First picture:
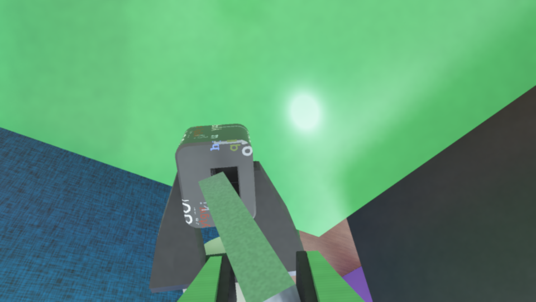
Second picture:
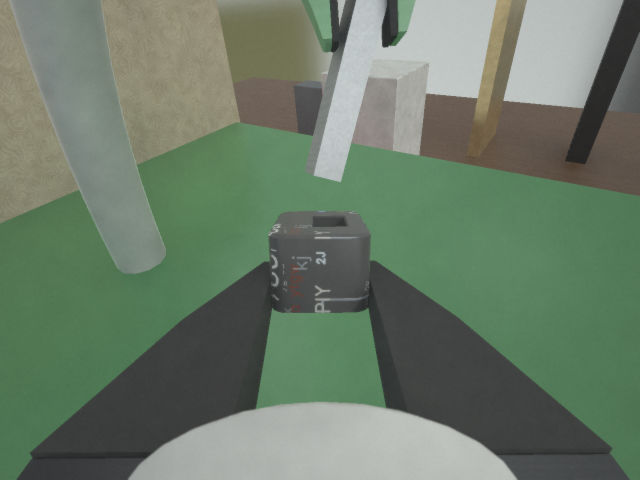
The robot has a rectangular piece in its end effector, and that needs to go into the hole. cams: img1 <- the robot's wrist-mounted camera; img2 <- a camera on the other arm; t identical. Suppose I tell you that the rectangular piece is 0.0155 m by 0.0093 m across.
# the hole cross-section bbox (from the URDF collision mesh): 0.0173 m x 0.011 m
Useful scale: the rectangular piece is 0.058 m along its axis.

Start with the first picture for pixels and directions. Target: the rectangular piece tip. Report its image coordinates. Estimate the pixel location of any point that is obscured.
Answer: [217, 194]
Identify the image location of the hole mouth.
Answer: [225, 186]
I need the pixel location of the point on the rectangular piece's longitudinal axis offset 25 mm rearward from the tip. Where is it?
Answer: [236, 231]
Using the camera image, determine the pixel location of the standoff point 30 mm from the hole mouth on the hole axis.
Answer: [224, 231]
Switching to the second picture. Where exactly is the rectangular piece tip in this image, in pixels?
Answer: [321, 176]
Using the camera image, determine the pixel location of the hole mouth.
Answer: [329, 220]
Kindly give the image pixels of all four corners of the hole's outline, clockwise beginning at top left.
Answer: [313, 216], [343, 215], [347, 226], [312, 226]
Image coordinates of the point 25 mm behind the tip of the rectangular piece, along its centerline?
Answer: [340, 101]
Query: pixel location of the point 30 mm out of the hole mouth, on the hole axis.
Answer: [329, 128]
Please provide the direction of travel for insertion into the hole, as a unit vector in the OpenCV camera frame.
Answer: [0.01, 0.97, 0.25]
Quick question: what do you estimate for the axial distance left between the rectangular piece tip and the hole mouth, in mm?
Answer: 14.5 mm
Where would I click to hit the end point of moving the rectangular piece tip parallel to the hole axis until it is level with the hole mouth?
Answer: [322, 218]
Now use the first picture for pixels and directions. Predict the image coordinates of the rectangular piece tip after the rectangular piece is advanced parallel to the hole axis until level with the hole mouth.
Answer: [218, 177]
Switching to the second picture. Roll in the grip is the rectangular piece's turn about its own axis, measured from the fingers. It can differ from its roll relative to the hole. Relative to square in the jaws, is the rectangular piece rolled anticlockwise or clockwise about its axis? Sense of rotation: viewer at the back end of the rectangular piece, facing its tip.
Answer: Anticlockwise
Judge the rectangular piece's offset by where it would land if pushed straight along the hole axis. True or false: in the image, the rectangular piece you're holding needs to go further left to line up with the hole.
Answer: False
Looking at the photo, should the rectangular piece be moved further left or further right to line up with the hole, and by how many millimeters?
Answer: Further right, 2.4 mm
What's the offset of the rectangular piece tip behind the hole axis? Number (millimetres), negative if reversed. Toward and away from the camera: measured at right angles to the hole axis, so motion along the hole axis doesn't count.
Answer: +4.7
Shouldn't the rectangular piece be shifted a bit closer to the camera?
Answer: Yes
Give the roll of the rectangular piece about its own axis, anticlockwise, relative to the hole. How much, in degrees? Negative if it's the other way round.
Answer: +13
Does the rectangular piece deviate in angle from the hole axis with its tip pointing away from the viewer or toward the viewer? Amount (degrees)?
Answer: Toward, 3 deg
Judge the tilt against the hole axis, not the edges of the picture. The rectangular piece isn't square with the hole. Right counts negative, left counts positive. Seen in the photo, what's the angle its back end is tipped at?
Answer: -14°
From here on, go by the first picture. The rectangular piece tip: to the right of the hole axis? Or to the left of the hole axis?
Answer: Left
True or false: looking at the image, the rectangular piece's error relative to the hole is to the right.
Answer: False
